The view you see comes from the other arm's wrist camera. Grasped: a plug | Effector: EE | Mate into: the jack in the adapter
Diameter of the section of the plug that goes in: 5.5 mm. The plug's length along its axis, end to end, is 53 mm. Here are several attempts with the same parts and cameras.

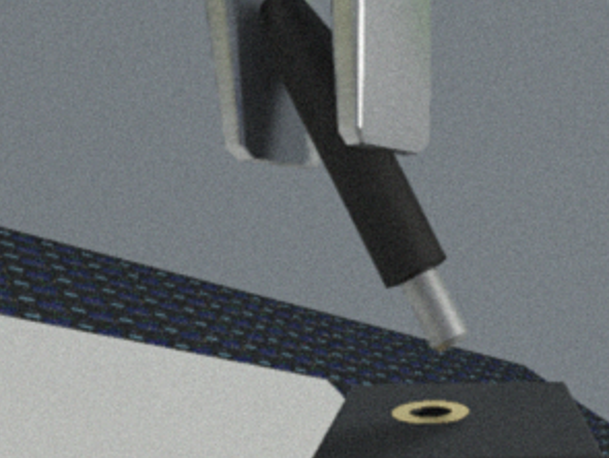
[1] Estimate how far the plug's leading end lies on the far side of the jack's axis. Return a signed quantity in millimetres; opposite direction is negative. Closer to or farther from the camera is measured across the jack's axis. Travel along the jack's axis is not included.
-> 0.5

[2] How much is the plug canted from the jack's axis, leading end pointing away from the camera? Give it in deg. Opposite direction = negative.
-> -15

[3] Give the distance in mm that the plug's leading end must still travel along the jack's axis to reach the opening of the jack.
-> 9.1 mm

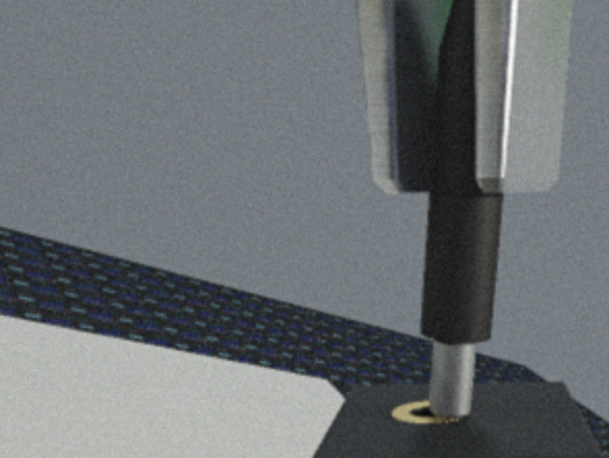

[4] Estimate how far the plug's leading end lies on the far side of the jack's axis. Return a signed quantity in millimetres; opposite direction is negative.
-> -2.7

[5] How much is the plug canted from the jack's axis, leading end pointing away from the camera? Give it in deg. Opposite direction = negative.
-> 3

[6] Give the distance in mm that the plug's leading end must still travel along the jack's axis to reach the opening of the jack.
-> 0.4 mm

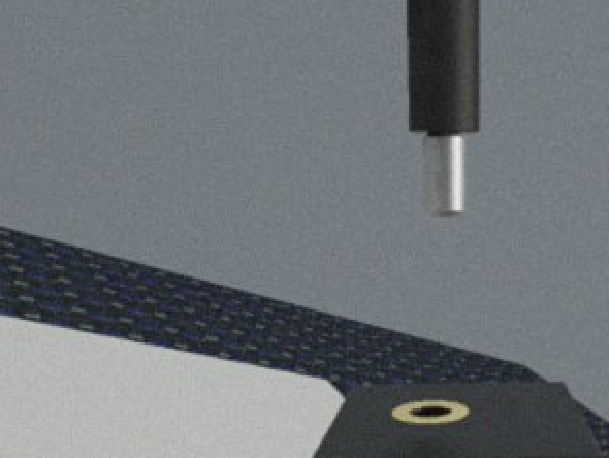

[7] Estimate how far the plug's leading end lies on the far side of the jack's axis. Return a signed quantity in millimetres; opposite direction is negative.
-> 3.4

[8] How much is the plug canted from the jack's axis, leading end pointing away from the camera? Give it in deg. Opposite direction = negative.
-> 1

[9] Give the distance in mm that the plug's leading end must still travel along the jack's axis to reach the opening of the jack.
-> 26.2 mm

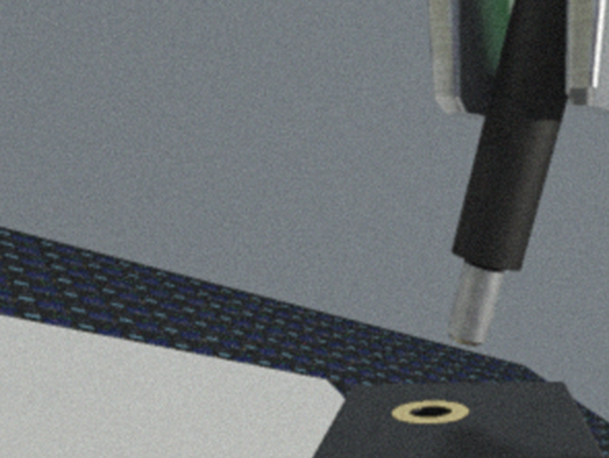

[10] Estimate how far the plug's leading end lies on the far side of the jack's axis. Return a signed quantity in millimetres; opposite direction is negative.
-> -2.5

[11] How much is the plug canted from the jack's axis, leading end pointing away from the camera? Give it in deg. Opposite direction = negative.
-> 4

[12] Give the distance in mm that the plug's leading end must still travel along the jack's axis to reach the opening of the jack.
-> 10.2 mm

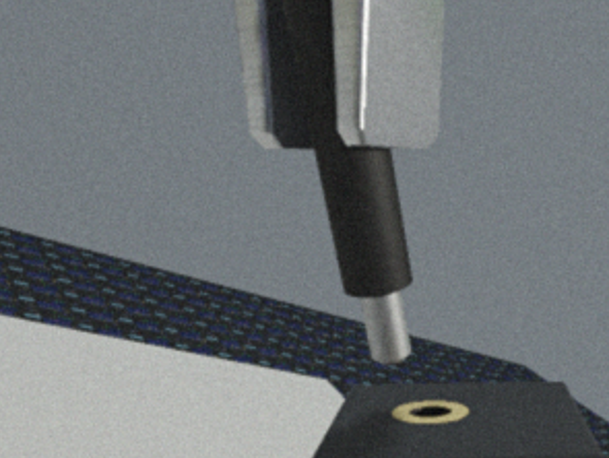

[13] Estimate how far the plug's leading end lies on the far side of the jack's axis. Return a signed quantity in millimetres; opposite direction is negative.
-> 3.9

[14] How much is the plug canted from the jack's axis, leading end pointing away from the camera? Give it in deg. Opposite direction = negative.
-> 13

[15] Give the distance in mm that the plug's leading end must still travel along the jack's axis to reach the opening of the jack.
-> 6.8 mm

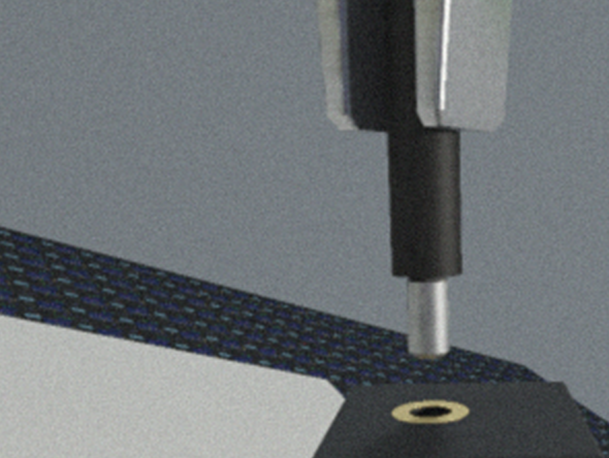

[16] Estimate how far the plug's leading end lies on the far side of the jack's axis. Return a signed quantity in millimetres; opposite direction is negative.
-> 0.0

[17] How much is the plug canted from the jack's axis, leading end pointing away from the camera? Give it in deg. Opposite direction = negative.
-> 0

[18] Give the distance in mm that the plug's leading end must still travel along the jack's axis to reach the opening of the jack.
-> 7.8 mm

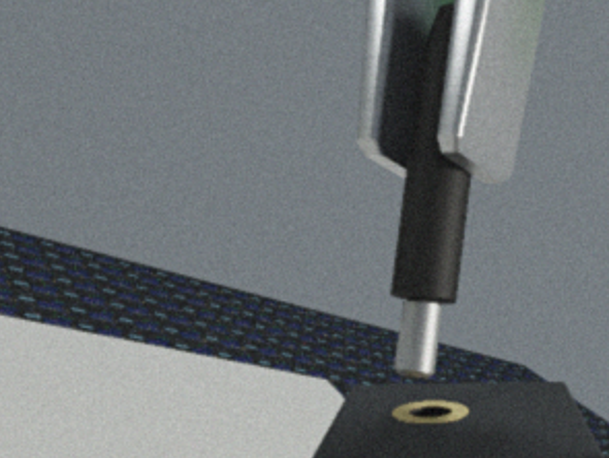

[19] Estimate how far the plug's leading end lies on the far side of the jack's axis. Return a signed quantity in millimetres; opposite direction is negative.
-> 2.8

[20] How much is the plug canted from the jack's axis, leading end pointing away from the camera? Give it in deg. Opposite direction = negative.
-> -15

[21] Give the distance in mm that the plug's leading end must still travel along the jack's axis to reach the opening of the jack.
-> 4.3 mm

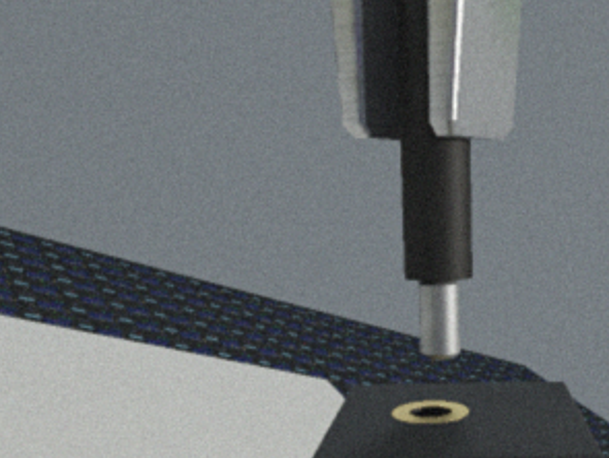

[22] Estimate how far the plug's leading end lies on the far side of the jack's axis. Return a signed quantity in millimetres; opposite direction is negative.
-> 3.0

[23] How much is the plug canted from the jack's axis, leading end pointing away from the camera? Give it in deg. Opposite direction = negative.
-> 0

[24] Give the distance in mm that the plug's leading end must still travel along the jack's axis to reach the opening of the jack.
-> 7.0 mm
